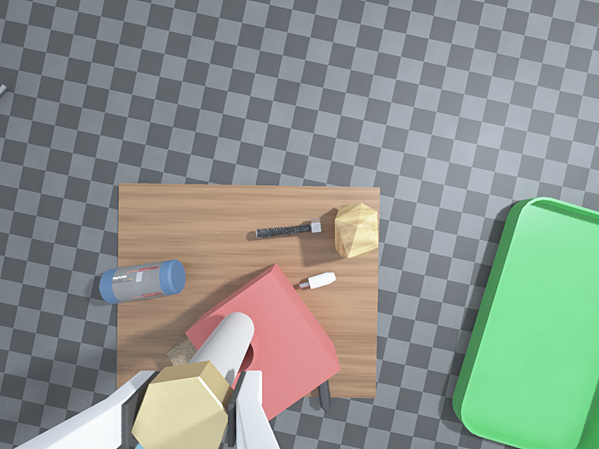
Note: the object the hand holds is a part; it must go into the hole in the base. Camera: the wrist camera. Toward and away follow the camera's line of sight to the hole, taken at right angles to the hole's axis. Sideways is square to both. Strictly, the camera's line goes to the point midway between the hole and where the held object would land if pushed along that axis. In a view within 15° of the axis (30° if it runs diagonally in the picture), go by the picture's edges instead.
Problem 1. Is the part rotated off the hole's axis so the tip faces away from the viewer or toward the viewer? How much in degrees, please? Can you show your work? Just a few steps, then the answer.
If it were straight, the part would be seen about 25° from end-on
It's seen about 25° from end-on
Its rear end leans 25 - 25 = 0°
=> 0°

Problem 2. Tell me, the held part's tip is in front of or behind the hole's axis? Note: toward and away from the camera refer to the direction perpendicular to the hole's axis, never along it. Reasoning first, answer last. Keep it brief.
Tip at [237, 329], hole at [233, 353]
Gap along the axis ≈ 6.4 mm
Pushed straight in, it lands at [239, 326]
Its miss has a component of 27.0 px toward the viewer
Scale that way ≈ 1.25 px/mm
Offset = 27.0 / 1.25 = 21.6 mm
=> In front

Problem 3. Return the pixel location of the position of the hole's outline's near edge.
[243, 336]

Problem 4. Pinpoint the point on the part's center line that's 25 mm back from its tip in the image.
[228, 344]

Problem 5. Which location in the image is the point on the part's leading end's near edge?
[245, 314]

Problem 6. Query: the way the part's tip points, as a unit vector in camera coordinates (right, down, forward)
[0.00, 0.00, 1.00]

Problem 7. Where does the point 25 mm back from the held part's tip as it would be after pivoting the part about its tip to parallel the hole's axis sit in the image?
[228, 344]
